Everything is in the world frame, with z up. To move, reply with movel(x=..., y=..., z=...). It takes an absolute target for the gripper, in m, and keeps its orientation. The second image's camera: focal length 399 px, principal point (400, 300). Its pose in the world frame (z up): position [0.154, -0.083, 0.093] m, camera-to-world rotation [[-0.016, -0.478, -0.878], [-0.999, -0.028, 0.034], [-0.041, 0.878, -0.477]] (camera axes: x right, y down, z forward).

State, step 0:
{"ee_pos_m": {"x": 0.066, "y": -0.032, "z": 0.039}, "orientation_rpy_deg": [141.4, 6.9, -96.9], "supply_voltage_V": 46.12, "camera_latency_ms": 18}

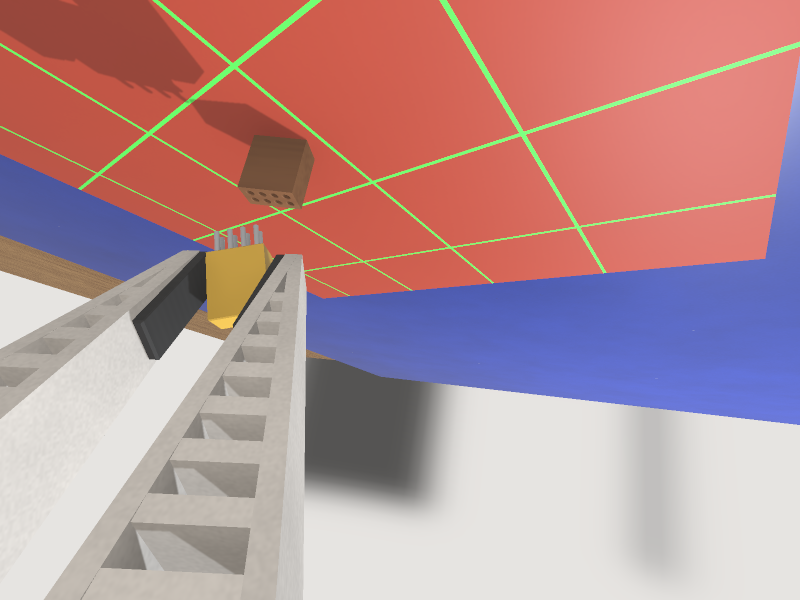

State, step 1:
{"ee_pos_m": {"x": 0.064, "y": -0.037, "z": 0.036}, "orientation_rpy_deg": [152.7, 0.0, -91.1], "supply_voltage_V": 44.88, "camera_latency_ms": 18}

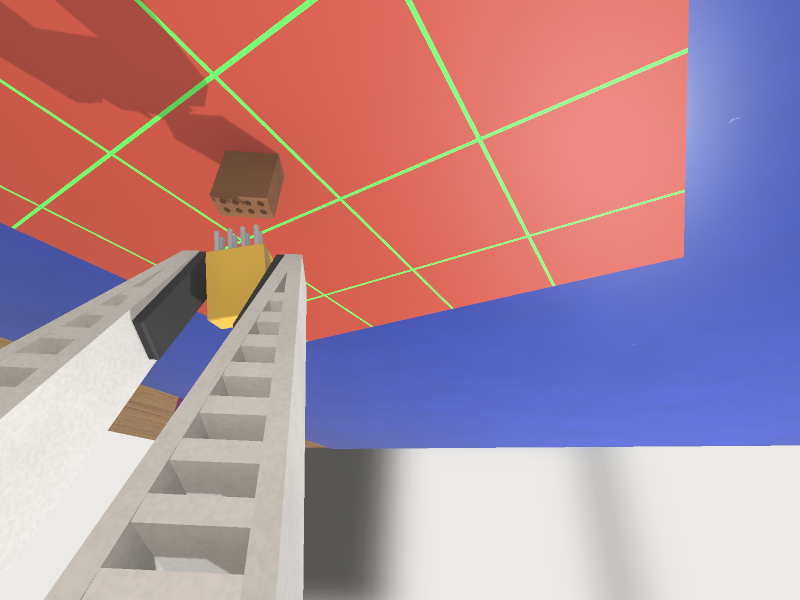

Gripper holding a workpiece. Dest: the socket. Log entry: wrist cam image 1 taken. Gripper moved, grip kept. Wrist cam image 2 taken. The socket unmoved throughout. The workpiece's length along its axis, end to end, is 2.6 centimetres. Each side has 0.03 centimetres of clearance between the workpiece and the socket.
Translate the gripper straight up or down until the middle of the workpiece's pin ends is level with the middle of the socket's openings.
movel(x=0.064, y=-0.037, z=0.028)
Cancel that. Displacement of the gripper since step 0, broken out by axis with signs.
{"x": -0.002, "y": -0.005, "z": -0.003}
